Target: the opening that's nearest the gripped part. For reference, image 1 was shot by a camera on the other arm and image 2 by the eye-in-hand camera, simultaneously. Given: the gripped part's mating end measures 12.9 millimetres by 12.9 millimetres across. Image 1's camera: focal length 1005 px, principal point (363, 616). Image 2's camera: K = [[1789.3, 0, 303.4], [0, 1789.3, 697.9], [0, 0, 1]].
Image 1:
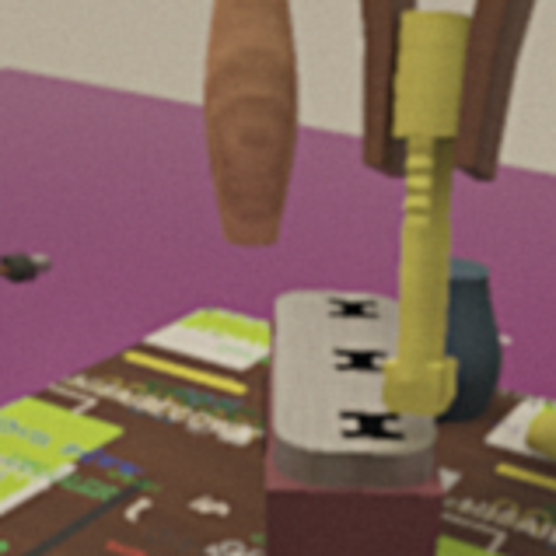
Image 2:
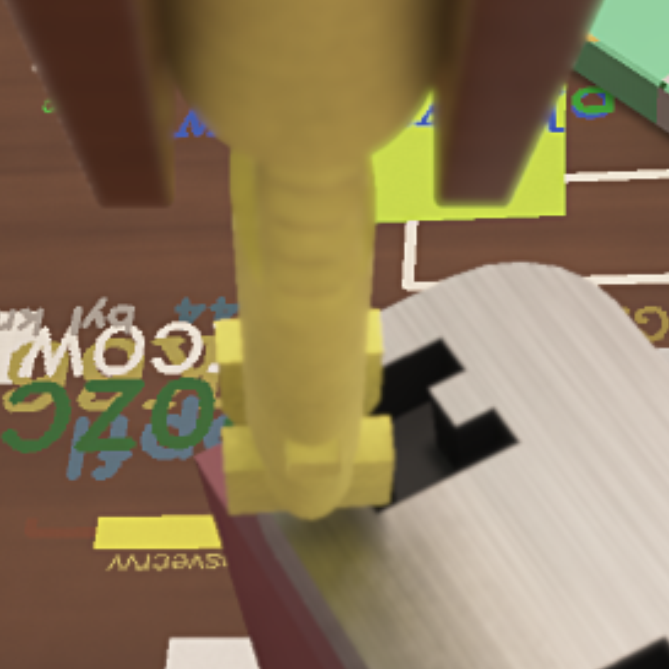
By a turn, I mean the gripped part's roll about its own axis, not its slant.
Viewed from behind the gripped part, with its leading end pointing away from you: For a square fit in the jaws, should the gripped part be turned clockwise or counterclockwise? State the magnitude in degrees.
4° clockwise
